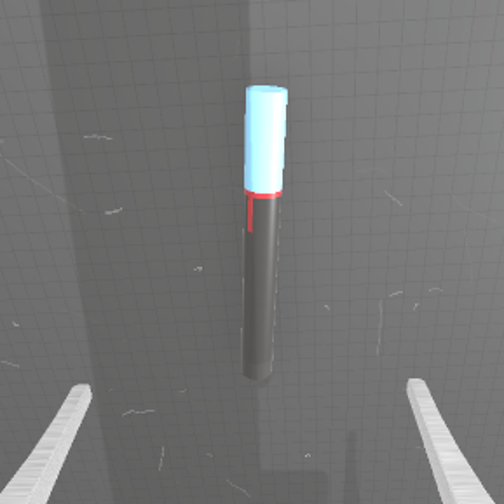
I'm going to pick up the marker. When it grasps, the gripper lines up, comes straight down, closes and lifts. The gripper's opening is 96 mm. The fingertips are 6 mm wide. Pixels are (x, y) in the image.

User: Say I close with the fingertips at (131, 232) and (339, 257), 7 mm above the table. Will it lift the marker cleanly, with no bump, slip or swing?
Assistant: Yes
